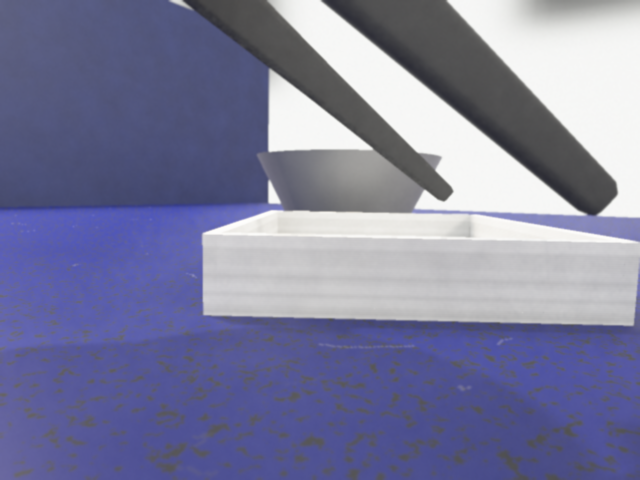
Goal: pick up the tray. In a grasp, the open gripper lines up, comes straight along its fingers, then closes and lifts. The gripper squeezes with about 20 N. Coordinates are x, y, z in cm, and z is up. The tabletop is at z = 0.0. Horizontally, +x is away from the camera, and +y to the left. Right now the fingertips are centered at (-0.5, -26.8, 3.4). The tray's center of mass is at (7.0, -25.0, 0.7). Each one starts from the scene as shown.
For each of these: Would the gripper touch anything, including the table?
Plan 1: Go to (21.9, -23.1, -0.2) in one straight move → Yes.
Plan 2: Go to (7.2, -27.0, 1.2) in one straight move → Yes.
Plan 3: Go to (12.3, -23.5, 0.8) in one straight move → Yes.
